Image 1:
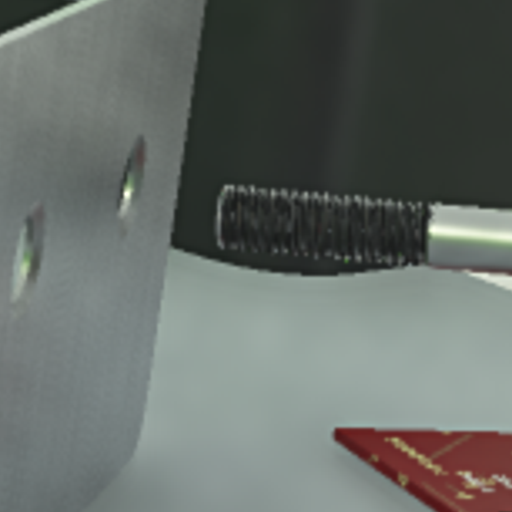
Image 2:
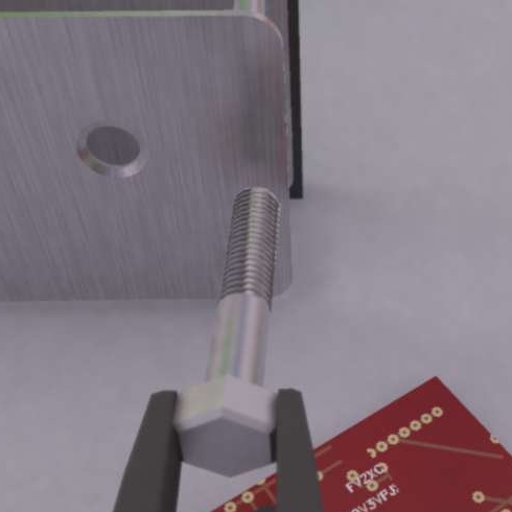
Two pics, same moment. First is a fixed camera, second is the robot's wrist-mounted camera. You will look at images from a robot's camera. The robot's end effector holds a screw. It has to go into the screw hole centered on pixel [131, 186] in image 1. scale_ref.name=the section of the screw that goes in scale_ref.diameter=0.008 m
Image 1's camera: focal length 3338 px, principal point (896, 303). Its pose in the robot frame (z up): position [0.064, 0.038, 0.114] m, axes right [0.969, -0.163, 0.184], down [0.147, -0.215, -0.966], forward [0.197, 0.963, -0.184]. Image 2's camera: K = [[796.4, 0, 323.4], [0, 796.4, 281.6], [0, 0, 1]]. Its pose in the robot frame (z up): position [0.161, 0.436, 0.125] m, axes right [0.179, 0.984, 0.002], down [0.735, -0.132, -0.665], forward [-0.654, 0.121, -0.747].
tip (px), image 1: (223, 216)
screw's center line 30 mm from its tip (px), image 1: (469, 239)
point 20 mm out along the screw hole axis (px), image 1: (306, 218)
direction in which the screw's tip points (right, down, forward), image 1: [-1.00, -0.09, 0.01]
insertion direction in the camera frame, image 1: [-0.98, -0.18, -0.04]
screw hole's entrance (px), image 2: (112, 150)
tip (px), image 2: (257, 204)
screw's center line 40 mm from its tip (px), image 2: (233, 390)
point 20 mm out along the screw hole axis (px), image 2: (91, 235)
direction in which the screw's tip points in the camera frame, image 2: [0.02, -0.68, 0.73]
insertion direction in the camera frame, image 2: [-0.02, -0.75, 0.67]
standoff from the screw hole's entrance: 6.8 mm
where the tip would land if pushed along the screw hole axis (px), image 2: (258, 177)
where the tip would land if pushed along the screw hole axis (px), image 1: (167, 206)

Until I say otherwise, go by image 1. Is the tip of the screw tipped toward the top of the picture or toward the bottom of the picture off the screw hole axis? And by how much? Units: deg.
down, 5°

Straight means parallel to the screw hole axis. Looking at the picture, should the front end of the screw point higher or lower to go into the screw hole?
higher

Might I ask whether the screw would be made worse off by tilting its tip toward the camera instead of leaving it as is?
No

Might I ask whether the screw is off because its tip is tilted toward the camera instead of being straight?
No

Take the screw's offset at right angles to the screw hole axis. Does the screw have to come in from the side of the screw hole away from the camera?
Yes

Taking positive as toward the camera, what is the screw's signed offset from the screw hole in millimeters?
-24.8 mm

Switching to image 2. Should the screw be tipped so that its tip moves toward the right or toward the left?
Its tip should move toward the left.
